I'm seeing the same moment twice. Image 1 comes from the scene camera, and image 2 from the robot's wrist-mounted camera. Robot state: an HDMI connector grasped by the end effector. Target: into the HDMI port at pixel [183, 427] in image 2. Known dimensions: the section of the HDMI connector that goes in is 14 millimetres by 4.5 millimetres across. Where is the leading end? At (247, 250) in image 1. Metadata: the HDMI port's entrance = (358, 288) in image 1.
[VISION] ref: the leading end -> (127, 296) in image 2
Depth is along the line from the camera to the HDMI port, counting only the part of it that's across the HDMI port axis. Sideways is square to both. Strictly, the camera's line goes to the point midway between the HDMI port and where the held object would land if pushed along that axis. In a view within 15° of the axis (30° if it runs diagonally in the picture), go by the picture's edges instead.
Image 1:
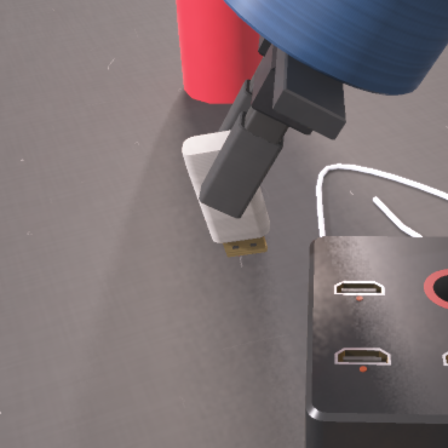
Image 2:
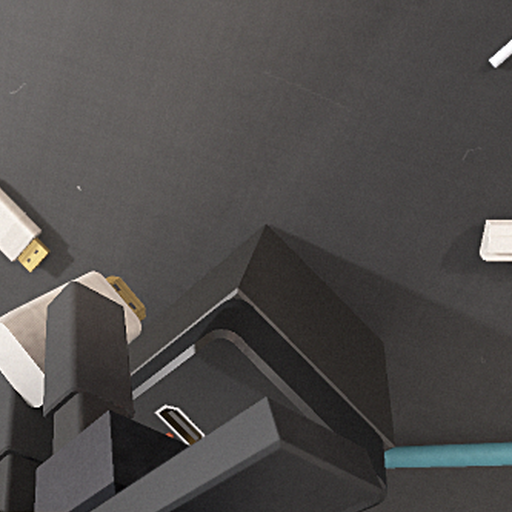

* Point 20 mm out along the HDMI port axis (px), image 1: (361, 238)
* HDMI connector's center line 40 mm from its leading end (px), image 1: (217, 156)
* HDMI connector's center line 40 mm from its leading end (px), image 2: (32, 354)
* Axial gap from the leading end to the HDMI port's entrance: 1.5 mm
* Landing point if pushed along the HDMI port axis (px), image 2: (129, 294)
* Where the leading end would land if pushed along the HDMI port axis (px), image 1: (247, 254)

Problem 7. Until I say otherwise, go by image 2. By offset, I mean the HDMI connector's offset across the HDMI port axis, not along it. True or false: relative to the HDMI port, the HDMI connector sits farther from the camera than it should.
False

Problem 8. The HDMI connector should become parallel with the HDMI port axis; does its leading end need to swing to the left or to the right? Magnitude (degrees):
Left, 11.5°

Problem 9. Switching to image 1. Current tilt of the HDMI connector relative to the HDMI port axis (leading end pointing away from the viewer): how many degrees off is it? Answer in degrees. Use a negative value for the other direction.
5.8

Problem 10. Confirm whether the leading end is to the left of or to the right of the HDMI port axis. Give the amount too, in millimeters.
Left, 37.3 mm

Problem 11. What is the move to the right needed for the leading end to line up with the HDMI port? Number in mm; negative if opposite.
37.3

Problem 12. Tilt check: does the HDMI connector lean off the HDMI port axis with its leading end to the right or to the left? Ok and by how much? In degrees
Right, 10.2°

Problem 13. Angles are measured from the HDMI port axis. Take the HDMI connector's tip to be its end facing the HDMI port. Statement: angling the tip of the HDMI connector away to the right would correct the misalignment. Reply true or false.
false
